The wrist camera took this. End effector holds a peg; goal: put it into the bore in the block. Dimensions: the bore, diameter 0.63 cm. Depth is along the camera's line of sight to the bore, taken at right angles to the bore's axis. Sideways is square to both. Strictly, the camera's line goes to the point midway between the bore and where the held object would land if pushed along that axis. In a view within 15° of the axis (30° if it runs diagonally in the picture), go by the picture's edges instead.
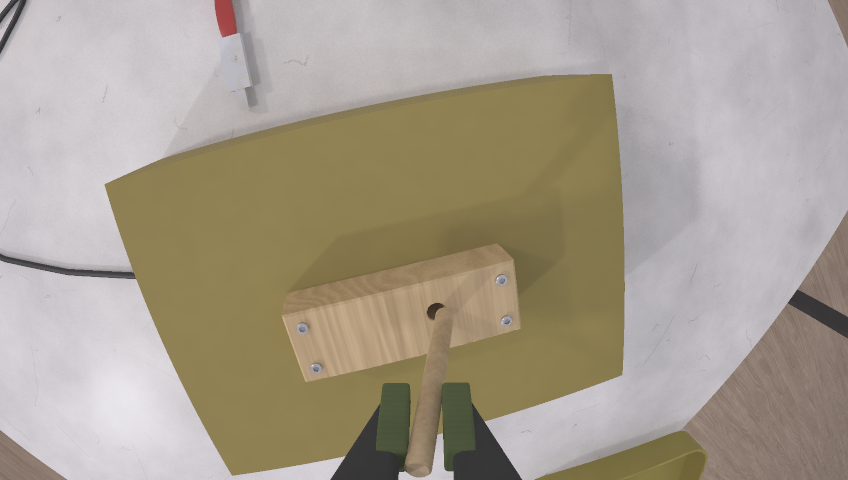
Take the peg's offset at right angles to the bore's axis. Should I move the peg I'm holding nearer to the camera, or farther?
I should move it nearer.
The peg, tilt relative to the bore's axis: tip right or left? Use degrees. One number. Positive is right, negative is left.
18
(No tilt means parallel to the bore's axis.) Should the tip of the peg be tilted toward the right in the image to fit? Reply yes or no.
no
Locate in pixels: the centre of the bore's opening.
(436, 312)
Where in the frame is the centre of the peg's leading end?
(444, 314)
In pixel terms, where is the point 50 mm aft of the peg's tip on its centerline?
(426, 422)
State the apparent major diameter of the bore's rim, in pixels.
19 px
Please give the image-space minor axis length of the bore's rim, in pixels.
17 px
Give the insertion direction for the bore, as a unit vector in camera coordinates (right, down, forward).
[-0.19, -0.30, 0.93]
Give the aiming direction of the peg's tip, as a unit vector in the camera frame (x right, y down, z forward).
[0.11, -0.37, 0.92]
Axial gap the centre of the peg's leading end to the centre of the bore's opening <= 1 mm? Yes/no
yes
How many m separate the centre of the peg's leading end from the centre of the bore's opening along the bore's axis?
0.0009 m
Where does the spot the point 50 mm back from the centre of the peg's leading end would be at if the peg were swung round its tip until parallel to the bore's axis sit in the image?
(491, 408)
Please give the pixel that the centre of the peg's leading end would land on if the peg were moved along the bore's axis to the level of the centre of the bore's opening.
(444, 313)
